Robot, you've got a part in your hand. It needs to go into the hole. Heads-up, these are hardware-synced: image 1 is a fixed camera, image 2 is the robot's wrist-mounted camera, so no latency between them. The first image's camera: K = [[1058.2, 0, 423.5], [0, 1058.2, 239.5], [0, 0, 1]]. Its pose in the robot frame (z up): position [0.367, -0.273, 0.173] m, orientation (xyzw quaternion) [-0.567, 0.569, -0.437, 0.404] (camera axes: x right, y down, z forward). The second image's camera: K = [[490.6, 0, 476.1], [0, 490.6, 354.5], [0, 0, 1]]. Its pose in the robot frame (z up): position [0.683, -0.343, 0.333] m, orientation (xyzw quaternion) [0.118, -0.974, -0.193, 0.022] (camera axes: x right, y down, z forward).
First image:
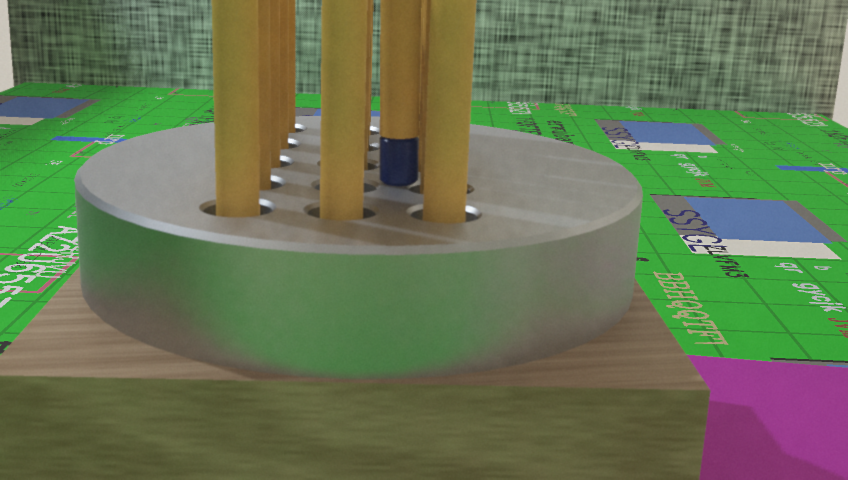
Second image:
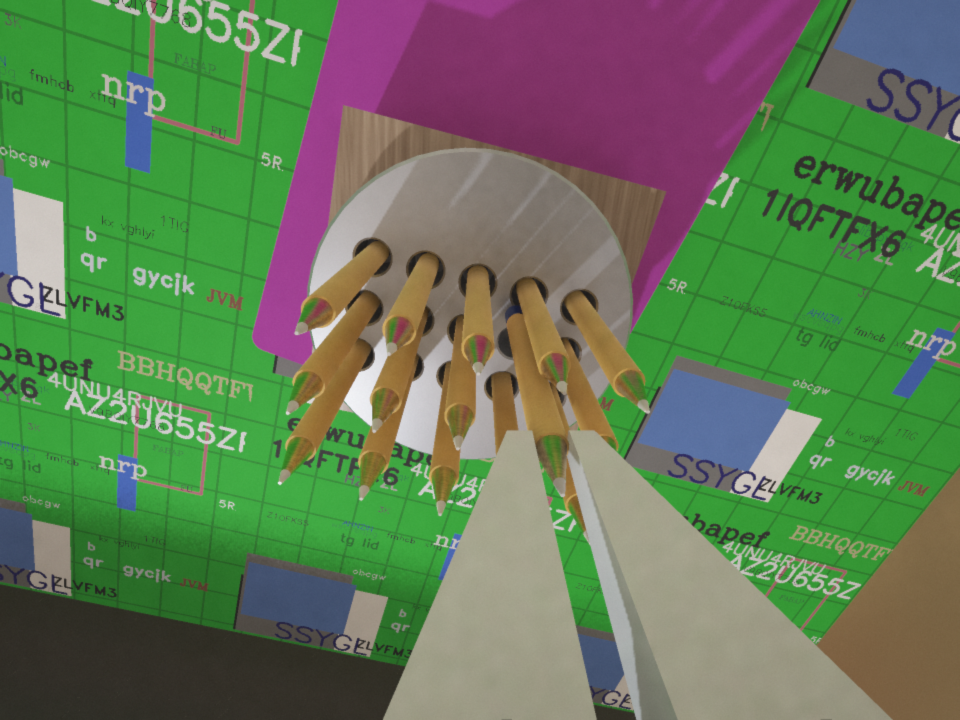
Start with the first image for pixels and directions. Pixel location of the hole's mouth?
(345, 184)
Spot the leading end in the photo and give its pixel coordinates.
(398, 182)
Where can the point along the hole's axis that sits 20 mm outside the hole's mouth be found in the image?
(346, 111)
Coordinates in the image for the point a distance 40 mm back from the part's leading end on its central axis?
(400, 33)
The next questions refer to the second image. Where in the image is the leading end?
(515, 315)
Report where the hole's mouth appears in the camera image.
(515, 343)
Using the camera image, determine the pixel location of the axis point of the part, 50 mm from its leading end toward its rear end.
(526, 356)
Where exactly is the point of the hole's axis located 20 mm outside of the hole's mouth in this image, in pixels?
(518, 358)
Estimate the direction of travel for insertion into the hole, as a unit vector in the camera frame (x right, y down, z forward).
[0.00, -0.38, 0.92]
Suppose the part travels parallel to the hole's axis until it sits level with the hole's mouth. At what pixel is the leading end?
(515, 314)
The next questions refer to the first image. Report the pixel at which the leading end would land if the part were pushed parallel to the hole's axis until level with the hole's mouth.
(398, 183)
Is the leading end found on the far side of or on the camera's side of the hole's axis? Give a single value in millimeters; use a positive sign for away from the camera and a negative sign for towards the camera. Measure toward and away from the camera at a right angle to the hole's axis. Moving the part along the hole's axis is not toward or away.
3.6
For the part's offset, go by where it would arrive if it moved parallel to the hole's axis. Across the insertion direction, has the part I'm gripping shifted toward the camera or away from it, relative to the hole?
It has shifted away from the camera.
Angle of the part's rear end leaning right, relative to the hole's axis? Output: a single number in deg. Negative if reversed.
-1
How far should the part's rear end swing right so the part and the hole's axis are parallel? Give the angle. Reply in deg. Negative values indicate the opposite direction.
1
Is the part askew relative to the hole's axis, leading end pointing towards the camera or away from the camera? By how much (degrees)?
Away, 1°
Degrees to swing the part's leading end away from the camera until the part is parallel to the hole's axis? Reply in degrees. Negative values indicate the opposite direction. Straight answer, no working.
-1
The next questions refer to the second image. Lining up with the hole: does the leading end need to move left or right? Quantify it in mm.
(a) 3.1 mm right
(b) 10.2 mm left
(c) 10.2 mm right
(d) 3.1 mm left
d
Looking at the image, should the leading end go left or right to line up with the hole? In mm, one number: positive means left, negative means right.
3.1
